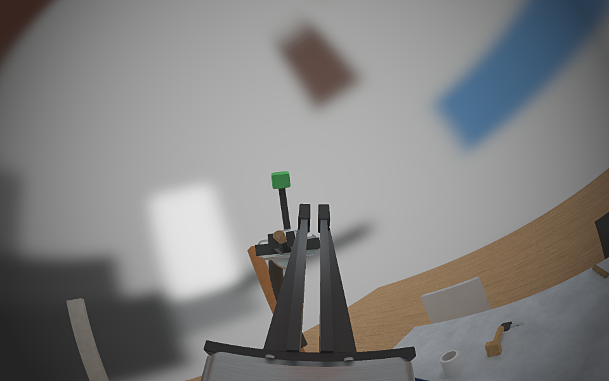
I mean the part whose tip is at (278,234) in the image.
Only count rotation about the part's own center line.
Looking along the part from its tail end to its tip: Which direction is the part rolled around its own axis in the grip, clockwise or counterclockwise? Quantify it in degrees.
clockwise, 15.7°

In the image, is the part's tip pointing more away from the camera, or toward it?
toward
